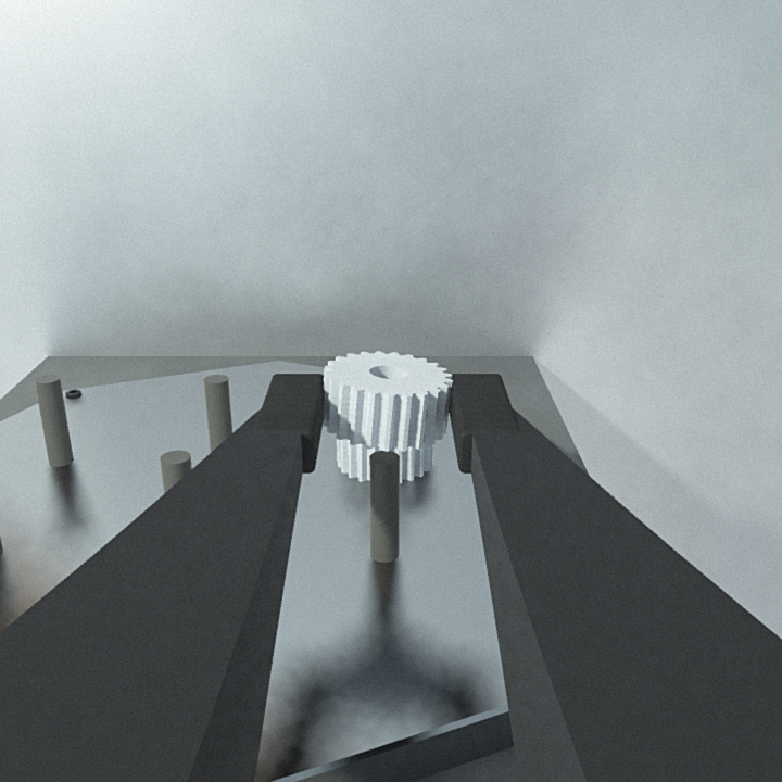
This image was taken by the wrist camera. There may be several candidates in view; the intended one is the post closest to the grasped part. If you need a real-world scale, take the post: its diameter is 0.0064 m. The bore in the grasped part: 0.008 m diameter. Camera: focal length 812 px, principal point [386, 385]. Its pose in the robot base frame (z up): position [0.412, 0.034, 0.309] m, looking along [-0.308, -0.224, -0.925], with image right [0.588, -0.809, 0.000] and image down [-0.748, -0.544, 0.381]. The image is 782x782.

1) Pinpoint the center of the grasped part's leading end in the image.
[384, 423]
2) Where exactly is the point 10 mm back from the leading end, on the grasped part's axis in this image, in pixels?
[388, 379]
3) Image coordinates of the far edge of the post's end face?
[384, 450]
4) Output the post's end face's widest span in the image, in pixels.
30
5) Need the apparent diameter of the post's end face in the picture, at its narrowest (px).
14
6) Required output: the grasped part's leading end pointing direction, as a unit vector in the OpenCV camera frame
[-0.08, 0.93, 0.36]
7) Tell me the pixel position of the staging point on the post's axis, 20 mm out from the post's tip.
[384, 369]
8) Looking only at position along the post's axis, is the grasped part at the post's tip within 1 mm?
No
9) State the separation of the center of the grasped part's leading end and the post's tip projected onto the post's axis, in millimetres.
7.8
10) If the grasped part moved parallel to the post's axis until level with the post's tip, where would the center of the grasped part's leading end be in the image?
[384, 457]
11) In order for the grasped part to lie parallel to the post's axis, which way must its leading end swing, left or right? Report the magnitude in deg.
4.7 degrees right
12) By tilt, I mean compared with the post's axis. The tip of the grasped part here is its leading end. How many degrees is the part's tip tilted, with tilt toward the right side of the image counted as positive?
-4.7°
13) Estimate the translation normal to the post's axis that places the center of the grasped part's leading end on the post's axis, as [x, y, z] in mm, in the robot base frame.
[0.0, -0.1, 0.0]
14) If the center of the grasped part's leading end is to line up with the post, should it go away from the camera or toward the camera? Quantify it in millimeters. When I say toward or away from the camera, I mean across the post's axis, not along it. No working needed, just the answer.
0.0 mm
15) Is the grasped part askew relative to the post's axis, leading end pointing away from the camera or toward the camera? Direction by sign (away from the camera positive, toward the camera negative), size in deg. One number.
-1.5
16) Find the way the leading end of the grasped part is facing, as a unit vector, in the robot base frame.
[-0.85, -0.52, 0.03]
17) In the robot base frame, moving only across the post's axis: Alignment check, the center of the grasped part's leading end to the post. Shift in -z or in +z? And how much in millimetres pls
0.0 mm
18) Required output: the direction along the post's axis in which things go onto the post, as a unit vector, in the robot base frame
[-0.81, -0.59, 0.00]
